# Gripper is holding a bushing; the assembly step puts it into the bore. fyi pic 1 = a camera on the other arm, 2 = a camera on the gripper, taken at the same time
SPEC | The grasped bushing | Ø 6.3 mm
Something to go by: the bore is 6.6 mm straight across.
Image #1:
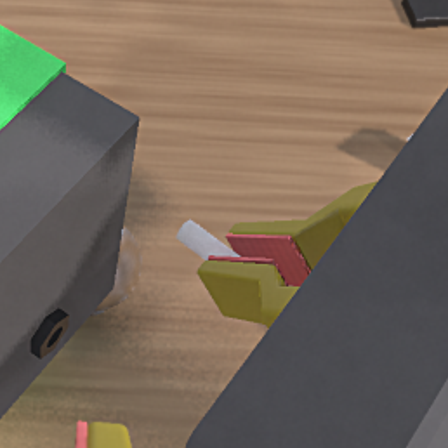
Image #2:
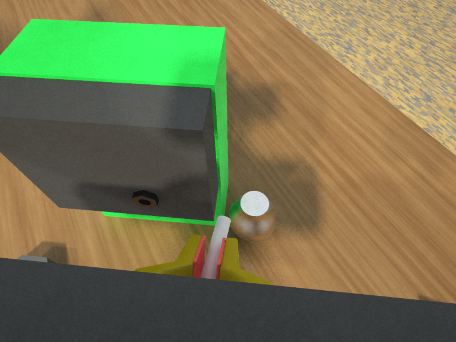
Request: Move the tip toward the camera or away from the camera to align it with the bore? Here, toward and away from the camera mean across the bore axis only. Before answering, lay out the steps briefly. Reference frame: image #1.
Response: Image #1: tip at (184, 229), bore at (54, 337)
Image #2: tip at (224, 219), bore at (144, 202)
Let g be the gap along the axis, d the offset away from image #1's camera, and s the offset downward in image #1
s ≈ -42.6 mm
In image #1 it looks 12.0 mm out along the axis: 0.96 g + 0.26 d + 0.02 s = 12.0
In image #2 it looks 36.0 mm across the axis (right is positive): 0.76 d - 0.65 s = 36.0
Solving: g = 10.4 mm, d = 10.9 mm
Answer: toward

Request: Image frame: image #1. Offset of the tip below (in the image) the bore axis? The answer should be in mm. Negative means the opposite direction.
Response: -42.6

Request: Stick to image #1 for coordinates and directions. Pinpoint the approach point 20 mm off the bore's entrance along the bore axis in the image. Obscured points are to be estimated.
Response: (117, 381)

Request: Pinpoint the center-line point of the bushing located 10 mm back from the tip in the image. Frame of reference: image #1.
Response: (213, 251)

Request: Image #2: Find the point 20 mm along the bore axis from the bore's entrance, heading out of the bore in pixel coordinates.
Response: (134, 239)

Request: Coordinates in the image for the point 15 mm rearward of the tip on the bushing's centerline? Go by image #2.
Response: (215, 249)

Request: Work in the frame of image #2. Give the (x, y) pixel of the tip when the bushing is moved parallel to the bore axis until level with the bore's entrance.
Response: (226, 199)

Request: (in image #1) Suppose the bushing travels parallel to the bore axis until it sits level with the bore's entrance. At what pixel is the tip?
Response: (151, 209)

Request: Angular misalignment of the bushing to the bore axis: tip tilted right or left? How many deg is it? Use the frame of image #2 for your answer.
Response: right, 8 degrees
